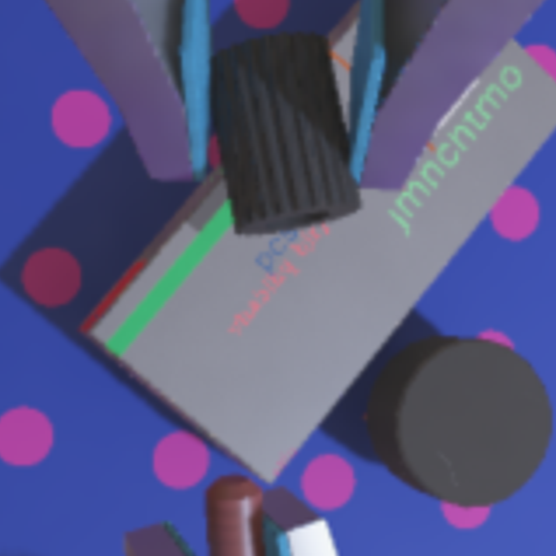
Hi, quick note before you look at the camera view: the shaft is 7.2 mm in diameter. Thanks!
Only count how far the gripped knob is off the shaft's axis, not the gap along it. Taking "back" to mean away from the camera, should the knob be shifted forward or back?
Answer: back

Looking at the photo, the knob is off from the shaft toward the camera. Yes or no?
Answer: Yes

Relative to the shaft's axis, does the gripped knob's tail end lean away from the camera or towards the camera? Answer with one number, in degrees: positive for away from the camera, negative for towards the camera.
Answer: 13

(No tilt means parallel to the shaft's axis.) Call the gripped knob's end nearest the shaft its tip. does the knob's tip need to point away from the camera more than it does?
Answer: yes

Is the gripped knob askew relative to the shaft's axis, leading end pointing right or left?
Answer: right
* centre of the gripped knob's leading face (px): (298, 220)
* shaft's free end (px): (232, 479)
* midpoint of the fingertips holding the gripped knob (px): (278, 126)
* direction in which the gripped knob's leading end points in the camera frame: [0.19, 0.98, -0.08]
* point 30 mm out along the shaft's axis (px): (217, 236)
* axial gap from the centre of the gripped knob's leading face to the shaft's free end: 31.9 mm
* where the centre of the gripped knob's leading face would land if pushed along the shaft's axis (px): (311, 492)
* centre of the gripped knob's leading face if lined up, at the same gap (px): (216, 221)
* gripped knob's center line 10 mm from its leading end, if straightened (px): (294, 130)
